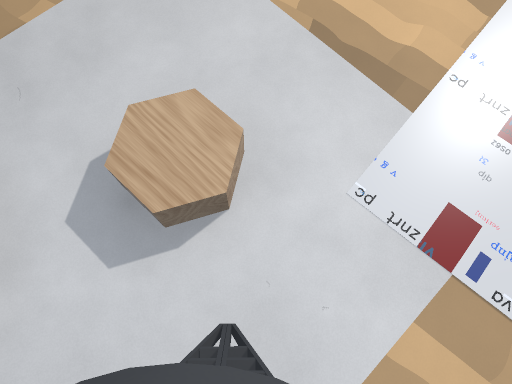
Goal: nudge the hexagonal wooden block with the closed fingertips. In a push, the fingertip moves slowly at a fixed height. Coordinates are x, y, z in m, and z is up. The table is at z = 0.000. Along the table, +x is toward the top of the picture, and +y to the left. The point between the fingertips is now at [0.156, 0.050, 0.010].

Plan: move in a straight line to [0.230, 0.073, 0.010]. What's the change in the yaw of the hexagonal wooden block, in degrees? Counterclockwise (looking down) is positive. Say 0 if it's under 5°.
0

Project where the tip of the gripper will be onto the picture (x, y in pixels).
[185, 173]
